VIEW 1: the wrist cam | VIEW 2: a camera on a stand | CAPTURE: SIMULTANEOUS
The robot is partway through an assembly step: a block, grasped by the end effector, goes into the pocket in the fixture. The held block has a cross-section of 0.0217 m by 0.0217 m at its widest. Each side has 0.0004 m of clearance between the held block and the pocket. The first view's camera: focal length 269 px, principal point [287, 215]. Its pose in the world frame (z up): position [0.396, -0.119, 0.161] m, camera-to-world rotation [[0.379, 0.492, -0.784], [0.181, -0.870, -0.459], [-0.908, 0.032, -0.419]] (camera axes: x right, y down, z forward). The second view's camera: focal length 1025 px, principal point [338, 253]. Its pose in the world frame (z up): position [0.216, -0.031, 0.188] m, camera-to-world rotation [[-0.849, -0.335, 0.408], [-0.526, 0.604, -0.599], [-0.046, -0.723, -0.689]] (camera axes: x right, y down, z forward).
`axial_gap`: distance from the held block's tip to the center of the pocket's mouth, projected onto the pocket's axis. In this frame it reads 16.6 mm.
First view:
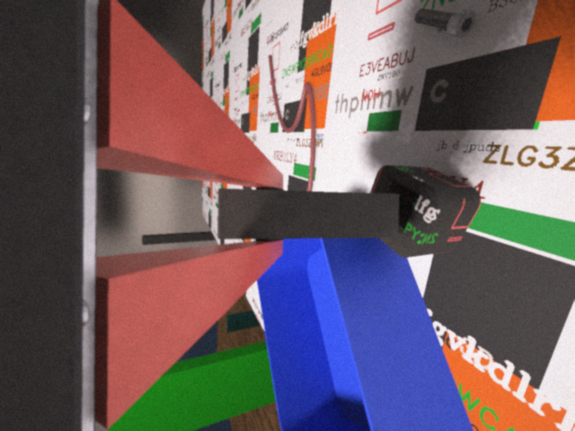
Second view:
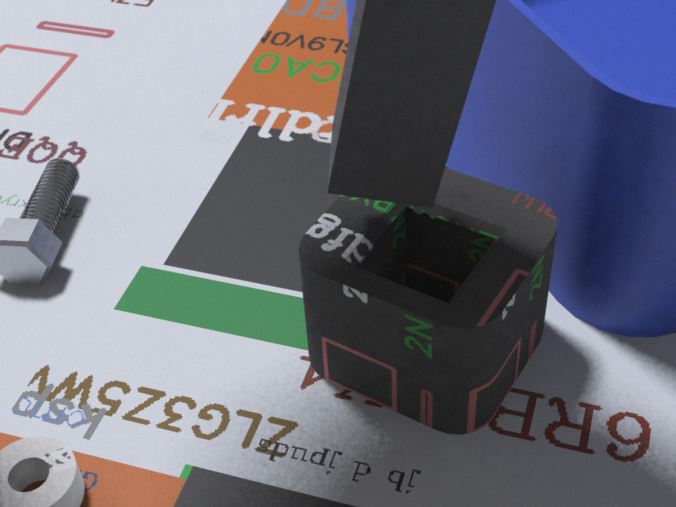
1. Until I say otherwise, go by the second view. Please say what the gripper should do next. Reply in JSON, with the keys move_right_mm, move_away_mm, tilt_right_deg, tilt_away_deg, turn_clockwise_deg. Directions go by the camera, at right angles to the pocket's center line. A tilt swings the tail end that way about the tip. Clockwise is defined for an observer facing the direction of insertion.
{"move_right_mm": 9.7, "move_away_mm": -6.4, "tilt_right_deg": -11, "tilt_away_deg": 2, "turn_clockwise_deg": 29}

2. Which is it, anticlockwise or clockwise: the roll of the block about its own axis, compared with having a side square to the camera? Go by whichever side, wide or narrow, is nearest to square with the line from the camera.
Anticlockwise
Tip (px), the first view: [386, 215]
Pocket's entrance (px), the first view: [395, 203]
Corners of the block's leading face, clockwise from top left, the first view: [376, 197], [399, 195], [398, 236], [376, 233]
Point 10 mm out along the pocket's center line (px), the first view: [382, 204]
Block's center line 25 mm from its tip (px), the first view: [343, 215]
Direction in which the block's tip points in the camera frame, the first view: [0.97, 0.01, 0.23]
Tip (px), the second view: [380, 167]
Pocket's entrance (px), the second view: [426, 245]
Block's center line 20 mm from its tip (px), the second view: [398, 92]
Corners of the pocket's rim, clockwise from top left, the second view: [405, 199], [496, 231], [448, 296], [354, 259]
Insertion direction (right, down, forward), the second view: [0.05, 0.72, 0.69]
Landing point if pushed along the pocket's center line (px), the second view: [381, 225]
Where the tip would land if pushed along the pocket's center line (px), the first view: [409, 214]

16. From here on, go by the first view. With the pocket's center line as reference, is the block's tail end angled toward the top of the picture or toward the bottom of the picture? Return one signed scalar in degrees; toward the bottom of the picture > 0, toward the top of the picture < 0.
-2

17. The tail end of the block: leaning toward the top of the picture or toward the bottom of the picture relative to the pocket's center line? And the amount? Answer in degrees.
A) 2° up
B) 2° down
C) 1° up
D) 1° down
A

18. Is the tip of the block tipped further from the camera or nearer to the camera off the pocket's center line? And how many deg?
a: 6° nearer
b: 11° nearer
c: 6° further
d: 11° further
b
